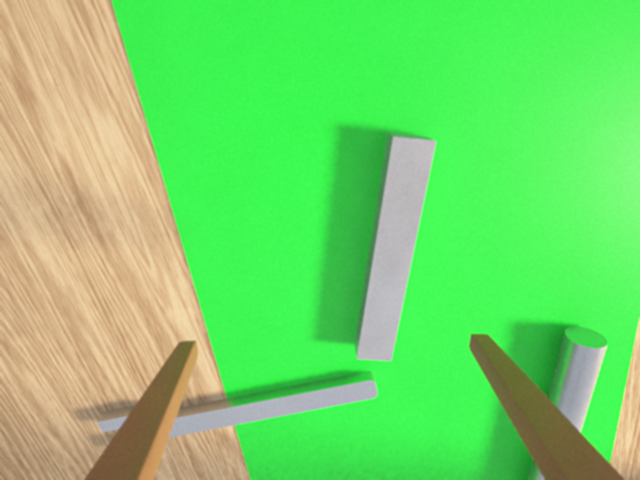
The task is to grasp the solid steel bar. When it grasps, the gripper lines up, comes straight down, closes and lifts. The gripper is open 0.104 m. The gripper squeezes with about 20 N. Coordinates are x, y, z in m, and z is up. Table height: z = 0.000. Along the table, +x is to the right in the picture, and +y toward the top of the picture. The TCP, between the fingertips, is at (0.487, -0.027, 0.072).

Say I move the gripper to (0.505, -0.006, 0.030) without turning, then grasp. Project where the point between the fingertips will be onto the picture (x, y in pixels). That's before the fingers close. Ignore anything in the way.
(368, 248)

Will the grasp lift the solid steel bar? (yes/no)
no
